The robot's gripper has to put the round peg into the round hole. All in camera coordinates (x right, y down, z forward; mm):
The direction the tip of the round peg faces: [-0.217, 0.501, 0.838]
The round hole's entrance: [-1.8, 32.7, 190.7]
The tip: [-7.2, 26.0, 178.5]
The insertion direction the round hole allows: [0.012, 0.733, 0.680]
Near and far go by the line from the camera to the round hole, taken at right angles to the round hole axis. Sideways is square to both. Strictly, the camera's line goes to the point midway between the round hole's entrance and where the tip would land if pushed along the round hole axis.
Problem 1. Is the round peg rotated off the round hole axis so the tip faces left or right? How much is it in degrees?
12° left
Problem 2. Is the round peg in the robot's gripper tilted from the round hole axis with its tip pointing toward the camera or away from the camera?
Away
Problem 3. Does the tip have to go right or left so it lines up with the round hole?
Right
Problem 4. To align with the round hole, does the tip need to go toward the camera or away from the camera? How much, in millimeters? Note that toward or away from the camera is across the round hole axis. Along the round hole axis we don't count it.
4.1 mm away
